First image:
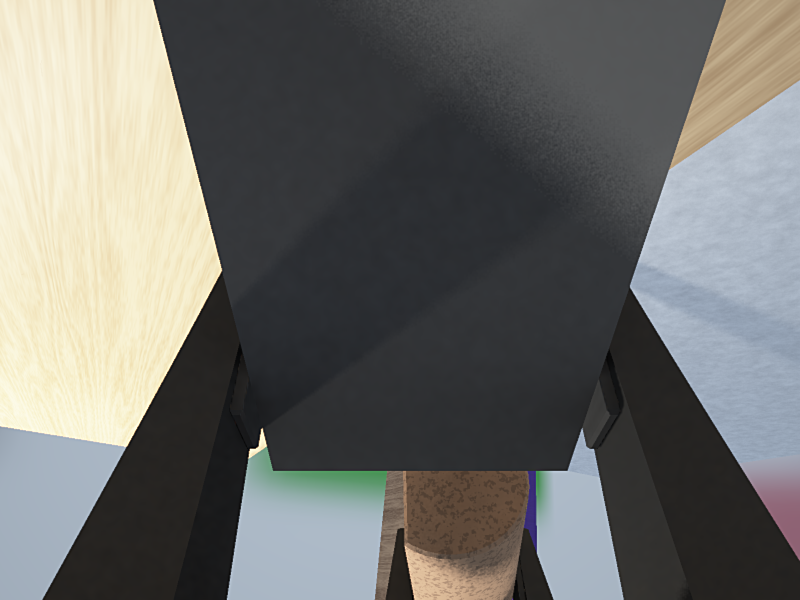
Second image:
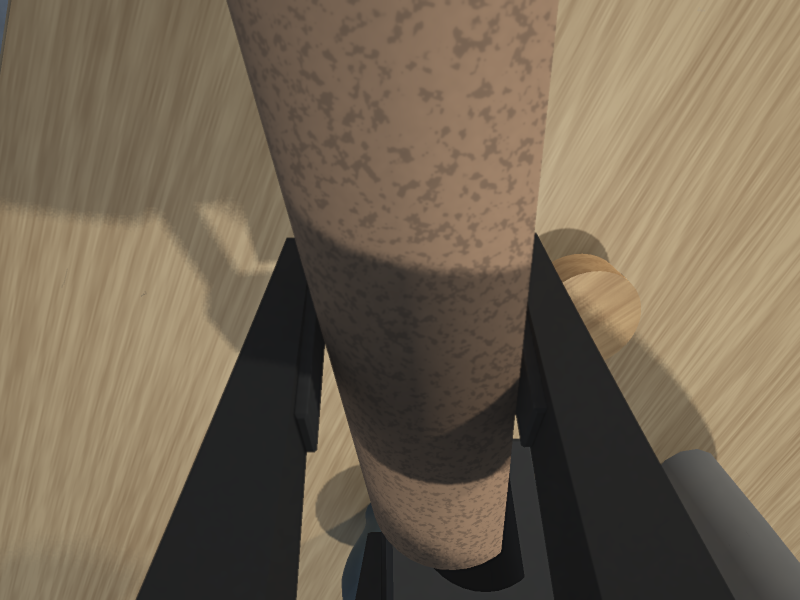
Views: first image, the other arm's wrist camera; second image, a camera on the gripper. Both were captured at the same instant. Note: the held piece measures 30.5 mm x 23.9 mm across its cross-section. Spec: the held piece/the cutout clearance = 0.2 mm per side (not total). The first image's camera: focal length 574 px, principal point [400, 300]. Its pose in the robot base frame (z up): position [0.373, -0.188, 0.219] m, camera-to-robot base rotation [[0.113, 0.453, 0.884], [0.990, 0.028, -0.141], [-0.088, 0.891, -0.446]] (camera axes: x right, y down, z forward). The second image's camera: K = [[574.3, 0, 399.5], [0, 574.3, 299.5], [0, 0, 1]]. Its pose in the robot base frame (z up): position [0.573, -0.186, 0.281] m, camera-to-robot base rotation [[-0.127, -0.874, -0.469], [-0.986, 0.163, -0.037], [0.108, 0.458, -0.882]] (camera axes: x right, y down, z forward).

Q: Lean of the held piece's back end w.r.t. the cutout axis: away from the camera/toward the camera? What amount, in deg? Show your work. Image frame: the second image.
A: If it were straight, the held piece would be seen about 22° from end-on
It's seen about 25° from end-on
Its back end leans 25 - 22 = 3° away from the camera, so its leading end points toward the camera
Answer: away, 3°
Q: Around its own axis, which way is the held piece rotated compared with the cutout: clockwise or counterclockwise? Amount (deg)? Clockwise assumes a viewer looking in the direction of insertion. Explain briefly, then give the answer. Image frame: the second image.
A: Across its leading end, its midline runs from [391, 492] to [506, 487]
Matched to the cutout, that would run from [391, 493] to [506, 486]
So it's rolled about 1° clockwise
Answer: clockwise, 1°
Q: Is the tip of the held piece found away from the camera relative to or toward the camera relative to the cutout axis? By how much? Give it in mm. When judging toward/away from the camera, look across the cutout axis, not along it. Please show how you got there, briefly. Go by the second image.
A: The second image: leading end at [448, 490], cutout at [479, 521]
The first image: leading end at [448, 476], cutout at [398, 360]
Let g be the gap along the axis, d the offset away from the second image's camera, and s the offset to the right in the second image
s ≈ -7.9 mm
In the second image it looks 3.5 mm out along the axis: 0.34 g + 0.94 d + 0.07 s = 3.5
In the first image it looks 22.2 mm out along the axis: 0.69 g - 0.69 d + 0.22 s = 22.2
Solving: g = 28.6 mm, d = -6.0 mm
Answer: toward, 6.0 mm
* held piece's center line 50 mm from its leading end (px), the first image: [452, 574]
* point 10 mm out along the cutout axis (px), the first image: [398, 399]
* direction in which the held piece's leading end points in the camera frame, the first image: [-0.08, -0.71, -0.70]
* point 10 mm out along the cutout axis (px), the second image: [483, 506]
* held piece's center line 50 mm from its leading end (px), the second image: [438, 322]
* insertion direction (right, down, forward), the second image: [0.00, 0.64, 0.77]
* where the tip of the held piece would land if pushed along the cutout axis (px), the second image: [441, 537]
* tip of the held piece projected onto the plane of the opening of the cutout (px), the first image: [458, 375]
